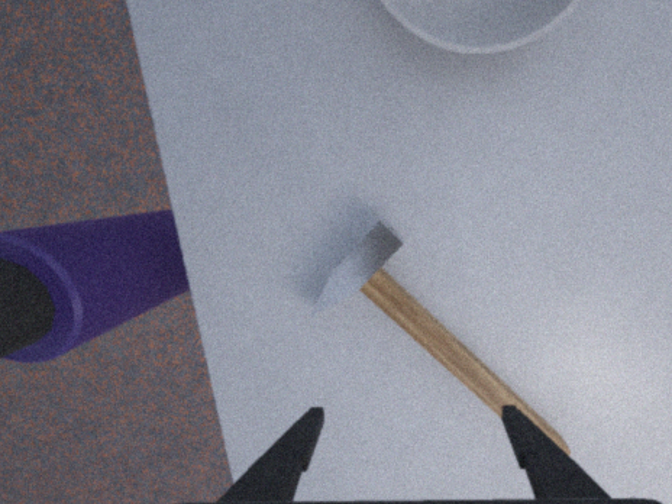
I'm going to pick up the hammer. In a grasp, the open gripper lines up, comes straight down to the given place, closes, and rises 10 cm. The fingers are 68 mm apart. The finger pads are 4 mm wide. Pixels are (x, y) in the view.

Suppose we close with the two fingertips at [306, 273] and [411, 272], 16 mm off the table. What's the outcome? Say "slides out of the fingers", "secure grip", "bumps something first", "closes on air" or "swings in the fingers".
secure grip
